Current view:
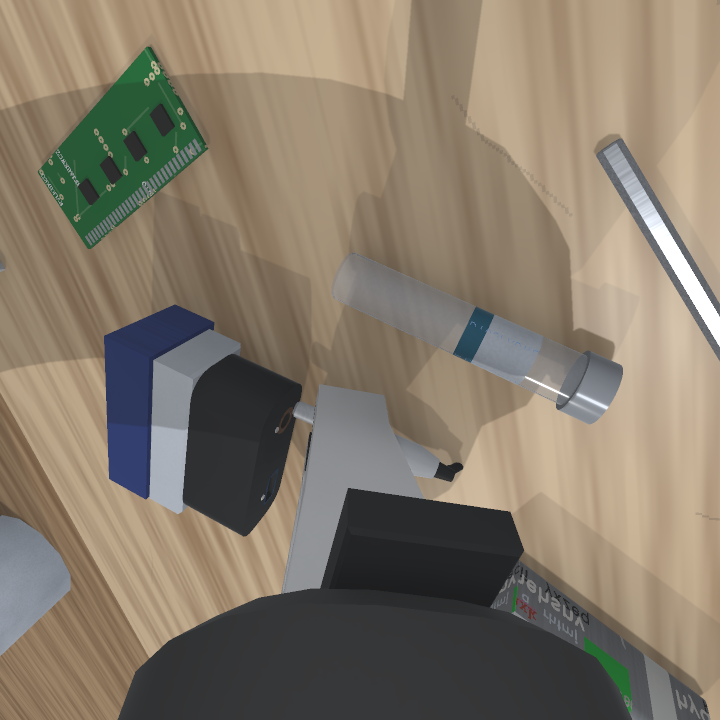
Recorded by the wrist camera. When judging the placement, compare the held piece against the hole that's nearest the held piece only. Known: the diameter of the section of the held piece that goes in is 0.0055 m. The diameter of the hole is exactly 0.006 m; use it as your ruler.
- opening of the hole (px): (285, 420)
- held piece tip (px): (295, 407)
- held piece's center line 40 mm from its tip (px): (409, 457)
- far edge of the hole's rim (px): (287, 421)
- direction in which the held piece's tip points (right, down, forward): [-0.92, -0.39, 0.06]
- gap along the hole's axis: 1.8 mm
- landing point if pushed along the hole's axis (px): (290, 405)
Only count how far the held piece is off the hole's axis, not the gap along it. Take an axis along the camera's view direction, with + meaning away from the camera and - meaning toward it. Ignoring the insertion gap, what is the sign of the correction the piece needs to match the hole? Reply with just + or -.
+
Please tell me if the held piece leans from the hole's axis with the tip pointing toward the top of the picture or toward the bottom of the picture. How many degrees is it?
down, 2°
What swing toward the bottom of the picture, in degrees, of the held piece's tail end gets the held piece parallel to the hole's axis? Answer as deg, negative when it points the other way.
+2
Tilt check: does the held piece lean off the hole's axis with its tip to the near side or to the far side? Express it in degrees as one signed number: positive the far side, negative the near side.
-8
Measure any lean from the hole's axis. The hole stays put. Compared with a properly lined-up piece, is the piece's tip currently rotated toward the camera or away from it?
The tip is rotated 8° toward the camera.
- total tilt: 8°
